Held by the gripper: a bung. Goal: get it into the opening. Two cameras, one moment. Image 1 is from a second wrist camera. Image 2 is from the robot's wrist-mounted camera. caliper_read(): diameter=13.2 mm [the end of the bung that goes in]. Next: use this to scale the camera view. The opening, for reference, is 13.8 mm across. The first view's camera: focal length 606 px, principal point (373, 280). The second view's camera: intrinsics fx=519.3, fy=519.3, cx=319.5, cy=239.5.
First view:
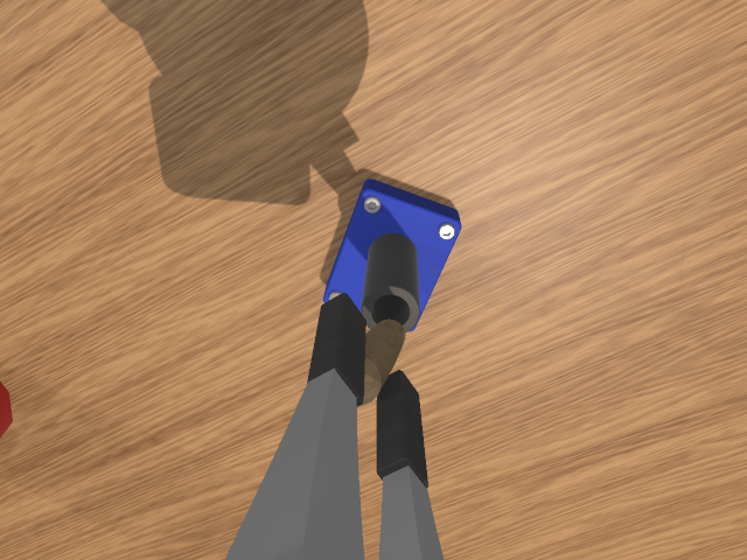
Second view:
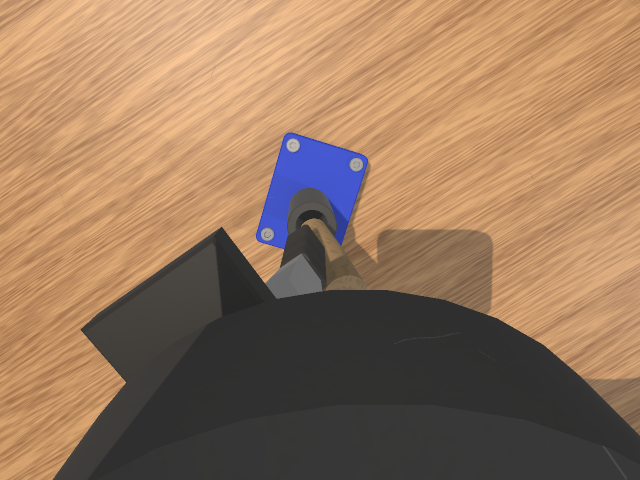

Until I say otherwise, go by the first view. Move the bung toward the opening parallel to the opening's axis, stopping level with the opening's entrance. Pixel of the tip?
(390, 313)

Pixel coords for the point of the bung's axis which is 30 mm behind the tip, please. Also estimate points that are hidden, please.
(368, 363)

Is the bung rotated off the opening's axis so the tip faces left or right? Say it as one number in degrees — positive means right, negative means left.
+11

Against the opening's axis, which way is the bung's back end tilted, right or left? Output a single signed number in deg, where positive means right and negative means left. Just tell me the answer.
-11

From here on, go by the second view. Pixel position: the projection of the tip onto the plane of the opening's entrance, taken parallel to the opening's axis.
(312, 224)

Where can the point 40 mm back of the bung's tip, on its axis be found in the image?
(341, 286)

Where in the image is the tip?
(312, 231)

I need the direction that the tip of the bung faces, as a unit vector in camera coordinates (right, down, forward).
[-0.24, -0.46, 0.86]

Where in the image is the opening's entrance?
(312, 226)

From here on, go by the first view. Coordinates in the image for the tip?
(389, 335)

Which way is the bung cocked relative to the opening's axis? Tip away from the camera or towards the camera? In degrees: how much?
Away, 16°

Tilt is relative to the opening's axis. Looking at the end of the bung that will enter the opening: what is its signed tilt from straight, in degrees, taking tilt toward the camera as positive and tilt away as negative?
-16°

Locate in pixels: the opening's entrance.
(390, 312)

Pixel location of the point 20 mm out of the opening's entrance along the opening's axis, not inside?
(389, 343)

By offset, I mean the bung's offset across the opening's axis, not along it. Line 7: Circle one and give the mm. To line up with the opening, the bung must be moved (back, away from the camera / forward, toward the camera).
Forward, toward the camera, 1 mm

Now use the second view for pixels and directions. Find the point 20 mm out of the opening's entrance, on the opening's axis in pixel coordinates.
(313, 236)

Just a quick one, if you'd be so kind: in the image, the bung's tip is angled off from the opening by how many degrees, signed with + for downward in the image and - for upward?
-15°
